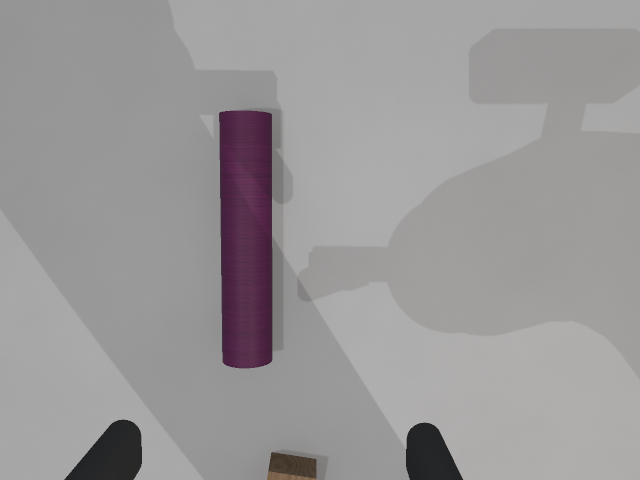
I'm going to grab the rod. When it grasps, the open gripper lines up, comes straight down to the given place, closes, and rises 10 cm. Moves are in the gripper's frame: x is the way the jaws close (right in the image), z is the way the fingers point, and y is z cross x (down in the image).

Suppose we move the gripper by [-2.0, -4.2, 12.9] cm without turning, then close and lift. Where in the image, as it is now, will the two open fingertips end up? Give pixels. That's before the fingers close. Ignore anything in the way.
[183, 233] and [323, 235]

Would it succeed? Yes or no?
Yes
